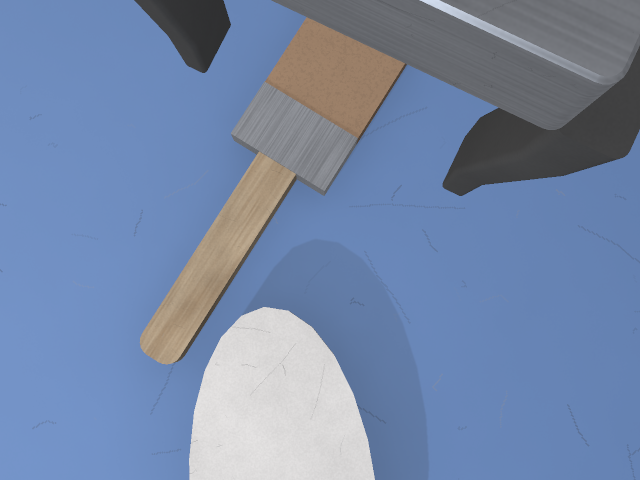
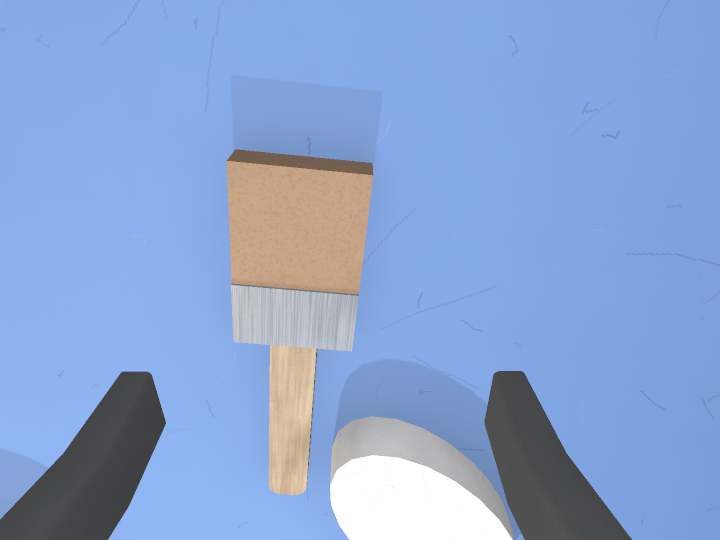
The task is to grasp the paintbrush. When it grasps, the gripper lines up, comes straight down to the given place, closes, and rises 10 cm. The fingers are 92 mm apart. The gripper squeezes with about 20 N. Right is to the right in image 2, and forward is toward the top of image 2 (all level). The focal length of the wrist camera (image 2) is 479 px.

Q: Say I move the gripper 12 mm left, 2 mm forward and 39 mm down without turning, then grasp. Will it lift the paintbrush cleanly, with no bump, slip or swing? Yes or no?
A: No
